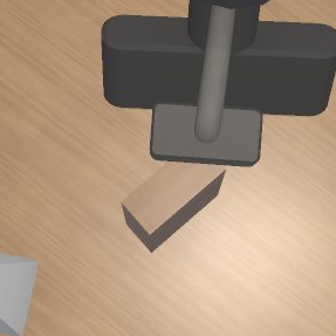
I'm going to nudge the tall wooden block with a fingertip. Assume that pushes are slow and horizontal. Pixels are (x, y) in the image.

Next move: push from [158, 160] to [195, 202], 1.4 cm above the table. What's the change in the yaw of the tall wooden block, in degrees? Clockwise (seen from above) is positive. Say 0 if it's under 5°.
43
